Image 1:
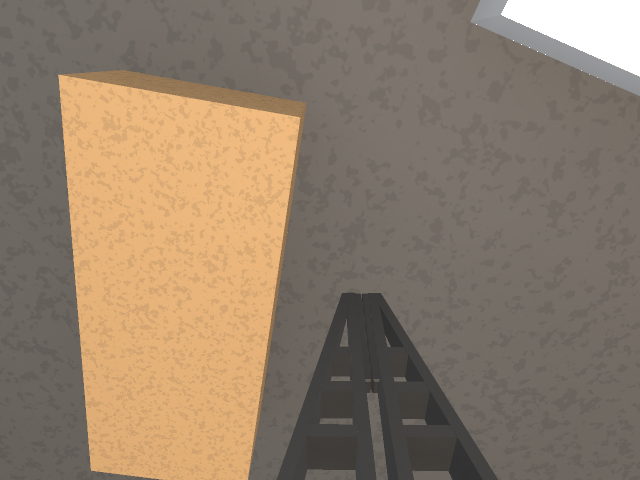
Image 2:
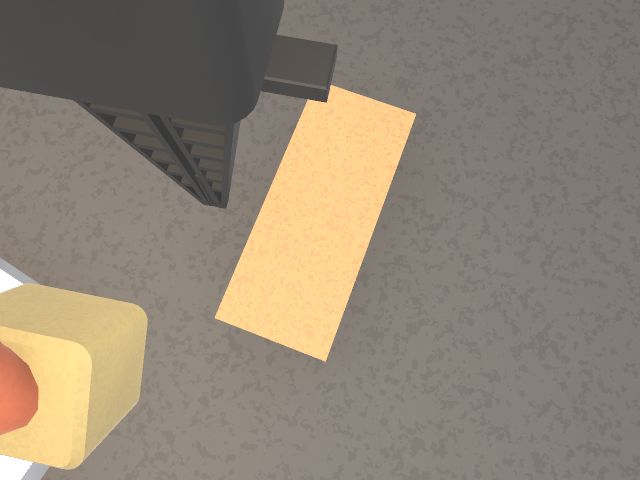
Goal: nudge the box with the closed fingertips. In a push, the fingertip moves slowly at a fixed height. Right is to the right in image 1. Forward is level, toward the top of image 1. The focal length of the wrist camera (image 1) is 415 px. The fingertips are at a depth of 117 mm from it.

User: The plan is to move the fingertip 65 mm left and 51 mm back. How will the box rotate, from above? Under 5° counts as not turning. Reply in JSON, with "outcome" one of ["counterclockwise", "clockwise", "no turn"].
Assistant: {"outcome": "clockwise"}
